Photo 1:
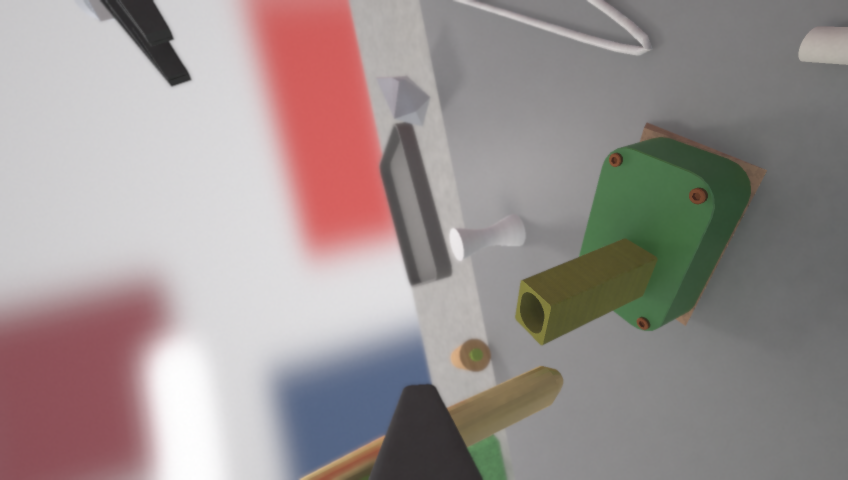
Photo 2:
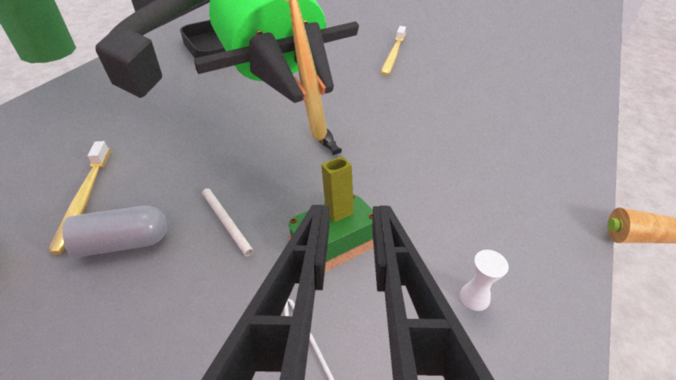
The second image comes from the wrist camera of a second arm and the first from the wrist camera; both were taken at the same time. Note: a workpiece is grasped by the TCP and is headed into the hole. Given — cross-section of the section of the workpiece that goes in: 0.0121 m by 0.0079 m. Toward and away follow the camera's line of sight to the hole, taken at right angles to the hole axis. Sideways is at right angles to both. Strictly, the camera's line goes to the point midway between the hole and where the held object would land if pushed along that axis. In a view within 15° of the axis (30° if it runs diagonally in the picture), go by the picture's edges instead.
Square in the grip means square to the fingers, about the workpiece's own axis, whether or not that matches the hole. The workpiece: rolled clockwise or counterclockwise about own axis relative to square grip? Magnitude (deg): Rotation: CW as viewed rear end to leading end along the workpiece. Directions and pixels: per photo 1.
0°

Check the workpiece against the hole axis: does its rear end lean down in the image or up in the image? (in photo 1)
up

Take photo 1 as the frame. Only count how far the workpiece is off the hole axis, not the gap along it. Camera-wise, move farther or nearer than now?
Farther

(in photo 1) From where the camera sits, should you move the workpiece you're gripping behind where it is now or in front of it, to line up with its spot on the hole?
Behind

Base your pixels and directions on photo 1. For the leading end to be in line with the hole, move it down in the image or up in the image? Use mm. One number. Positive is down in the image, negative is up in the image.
-19.6

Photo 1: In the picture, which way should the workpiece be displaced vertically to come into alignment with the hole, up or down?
Up

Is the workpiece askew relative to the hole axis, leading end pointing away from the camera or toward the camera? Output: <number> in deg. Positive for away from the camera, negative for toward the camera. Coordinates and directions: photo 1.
5
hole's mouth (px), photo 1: (531, 313)
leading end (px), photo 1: (555, 380)
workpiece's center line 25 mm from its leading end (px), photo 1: (479, 417)
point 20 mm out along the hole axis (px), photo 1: (479, 336)
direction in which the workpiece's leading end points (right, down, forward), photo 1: [0.88, -0.22, 0.42]
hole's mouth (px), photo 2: (336, 164)
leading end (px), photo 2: (320, 138)
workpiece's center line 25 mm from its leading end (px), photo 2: (314, 108)
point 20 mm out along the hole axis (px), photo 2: (334, 140)
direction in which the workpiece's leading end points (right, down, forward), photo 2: [0.13, 0.74, 0.66]
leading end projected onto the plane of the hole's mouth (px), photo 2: (321, 150)
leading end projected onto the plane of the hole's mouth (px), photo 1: (585, 364)
